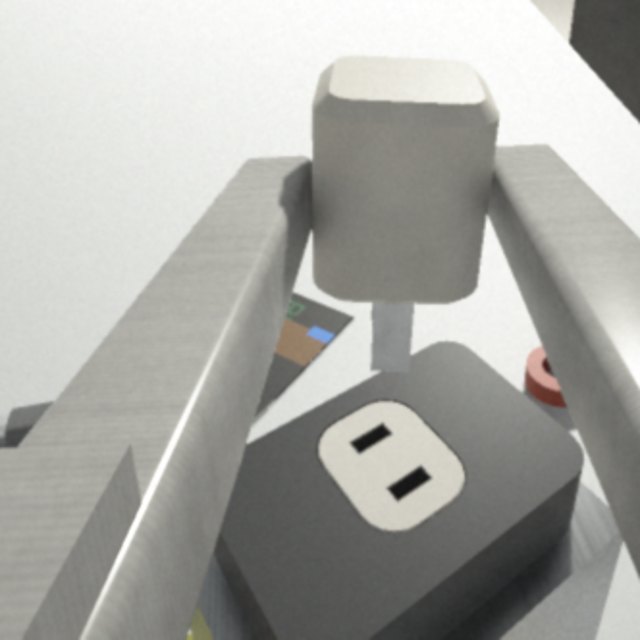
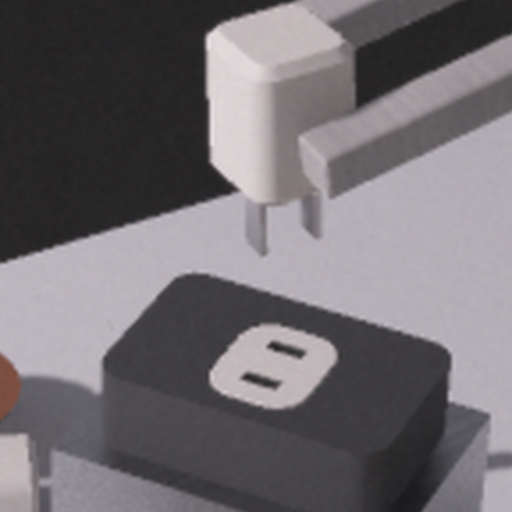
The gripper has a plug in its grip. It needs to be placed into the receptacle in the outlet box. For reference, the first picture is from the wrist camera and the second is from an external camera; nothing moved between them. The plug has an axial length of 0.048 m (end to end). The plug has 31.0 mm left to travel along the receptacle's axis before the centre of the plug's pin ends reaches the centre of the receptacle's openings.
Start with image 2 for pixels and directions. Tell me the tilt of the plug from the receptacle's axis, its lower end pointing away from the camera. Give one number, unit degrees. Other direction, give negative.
-1
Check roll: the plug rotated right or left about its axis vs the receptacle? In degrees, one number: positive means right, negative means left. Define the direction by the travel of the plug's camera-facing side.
-35
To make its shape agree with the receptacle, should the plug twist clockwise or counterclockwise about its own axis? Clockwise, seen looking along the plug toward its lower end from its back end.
counterclockwise
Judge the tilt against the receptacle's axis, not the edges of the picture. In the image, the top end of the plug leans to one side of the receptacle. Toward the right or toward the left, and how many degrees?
Toward the left, 4°
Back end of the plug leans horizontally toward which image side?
Left
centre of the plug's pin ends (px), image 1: [389, 343]
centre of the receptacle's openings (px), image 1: [389, 459]
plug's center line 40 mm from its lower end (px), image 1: [402, 128]
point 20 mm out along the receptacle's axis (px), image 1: [389, 386]
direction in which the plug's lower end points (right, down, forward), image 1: [-0.05, 0.89, 0.45]
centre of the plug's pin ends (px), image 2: [284, 241]
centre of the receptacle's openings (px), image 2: [274, 364]
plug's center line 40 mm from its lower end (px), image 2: [280, 69]
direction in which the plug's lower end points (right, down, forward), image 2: [0.06, 0.79, 0.60]
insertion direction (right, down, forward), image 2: [0.00, 0.78, 0.63]
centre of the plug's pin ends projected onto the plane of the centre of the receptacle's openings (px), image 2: [277, 364]
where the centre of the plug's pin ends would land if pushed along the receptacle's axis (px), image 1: [389, 463]
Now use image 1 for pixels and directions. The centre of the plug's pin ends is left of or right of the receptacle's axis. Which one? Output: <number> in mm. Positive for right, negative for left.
-0.1
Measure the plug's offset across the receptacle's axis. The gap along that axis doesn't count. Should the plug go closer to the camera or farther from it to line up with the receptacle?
Farther
